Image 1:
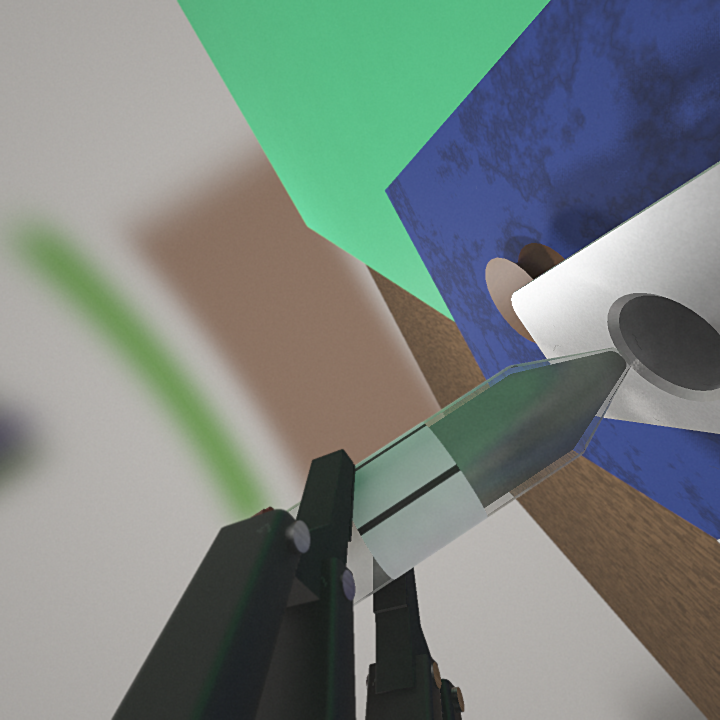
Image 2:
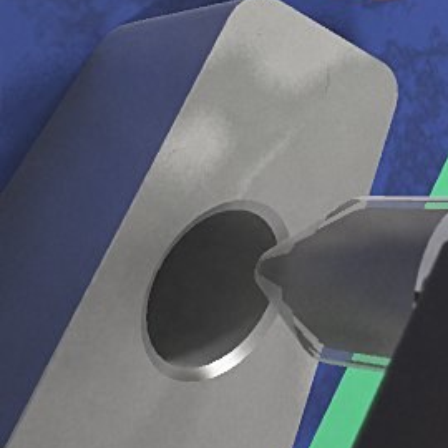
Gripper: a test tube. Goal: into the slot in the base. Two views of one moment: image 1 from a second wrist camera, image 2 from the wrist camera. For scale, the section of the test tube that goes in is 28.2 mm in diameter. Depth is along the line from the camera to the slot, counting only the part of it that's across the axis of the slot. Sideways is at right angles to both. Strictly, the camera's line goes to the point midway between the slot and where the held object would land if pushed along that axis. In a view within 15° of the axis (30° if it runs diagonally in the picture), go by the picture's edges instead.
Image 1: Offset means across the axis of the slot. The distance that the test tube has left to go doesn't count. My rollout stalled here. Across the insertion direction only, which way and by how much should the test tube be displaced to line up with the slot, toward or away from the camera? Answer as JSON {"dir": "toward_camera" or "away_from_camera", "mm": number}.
{"dir": "toward_camera", "mm": 3}
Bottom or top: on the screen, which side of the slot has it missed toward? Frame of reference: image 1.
top
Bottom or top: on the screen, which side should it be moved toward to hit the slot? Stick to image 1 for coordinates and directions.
bottom
